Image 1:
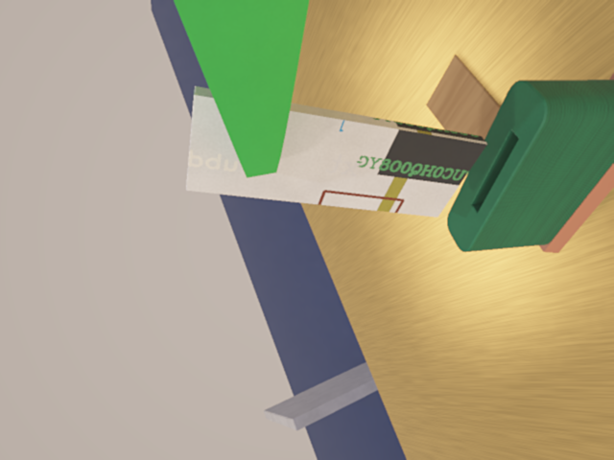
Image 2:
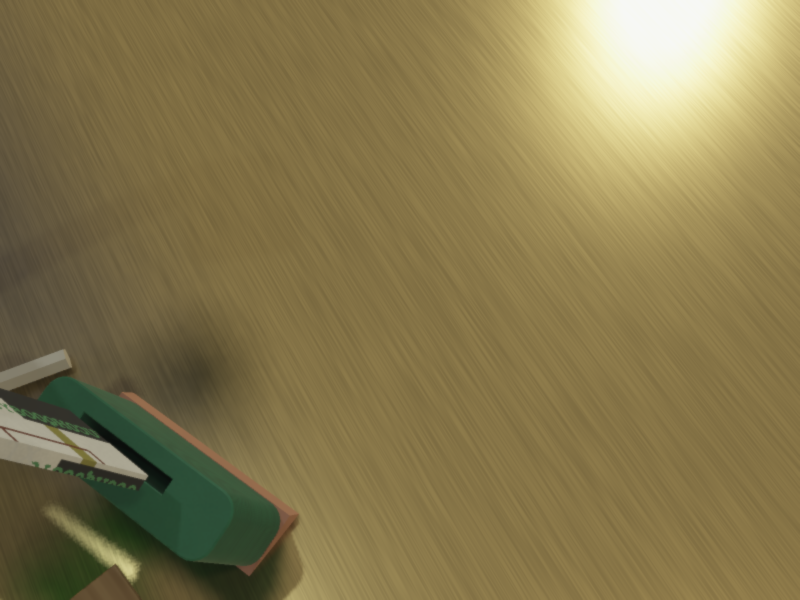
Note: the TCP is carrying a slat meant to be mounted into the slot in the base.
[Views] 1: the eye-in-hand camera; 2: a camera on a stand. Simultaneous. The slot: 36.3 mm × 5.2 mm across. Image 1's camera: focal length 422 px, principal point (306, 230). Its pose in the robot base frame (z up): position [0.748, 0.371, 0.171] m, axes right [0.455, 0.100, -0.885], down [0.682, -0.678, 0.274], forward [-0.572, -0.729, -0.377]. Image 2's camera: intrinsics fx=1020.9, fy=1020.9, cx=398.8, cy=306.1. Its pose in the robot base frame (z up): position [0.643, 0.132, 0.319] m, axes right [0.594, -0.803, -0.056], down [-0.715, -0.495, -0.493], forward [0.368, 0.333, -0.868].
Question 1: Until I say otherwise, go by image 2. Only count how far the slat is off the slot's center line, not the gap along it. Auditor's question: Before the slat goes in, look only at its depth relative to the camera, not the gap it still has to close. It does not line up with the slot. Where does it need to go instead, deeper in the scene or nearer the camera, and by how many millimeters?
Deeper in the scene, 2 mm

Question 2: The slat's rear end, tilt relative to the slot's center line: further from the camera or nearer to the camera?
further

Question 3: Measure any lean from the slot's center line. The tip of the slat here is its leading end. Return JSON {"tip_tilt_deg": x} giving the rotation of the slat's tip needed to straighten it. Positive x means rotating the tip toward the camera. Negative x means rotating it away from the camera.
{"tip_tilt_deg": -10}

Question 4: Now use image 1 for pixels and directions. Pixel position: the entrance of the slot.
(492, 174)

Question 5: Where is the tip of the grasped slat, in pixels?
(458, 179)

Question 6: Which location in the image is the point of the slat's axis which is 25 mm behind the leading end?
(399, 171)

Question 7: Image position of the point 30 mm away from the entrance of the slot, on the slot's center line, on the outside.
(419, 178)

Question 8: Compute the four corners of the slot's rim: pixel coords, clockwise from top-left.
(510, 130), (518, 138), (476, 213), (471, 204)

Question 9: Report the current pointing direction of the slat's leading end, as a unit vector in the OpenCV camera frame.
[0.96, 0.08, 0.28]

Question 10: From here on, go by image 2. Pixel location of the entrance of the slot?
(122, 452)

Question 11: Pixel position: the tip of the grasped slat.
(103, 449)

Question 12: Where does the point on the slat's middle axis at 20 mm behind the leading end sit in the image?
(54, 435)

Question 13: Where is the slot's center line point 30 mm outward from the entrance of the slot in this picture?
(68, 436)

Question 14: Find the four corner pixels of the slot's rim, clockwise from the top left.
(83, 412), (172, 479), (161, 494), (73, 426)

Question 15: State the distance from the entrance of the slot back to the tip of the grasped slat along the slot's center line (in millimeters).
14

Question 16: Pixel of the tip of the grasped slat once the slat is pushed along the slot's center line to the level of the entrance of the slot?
(125, 455)

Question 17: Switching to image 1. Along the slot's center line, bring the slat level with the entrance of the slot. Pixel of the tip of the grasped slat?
(490, 177)
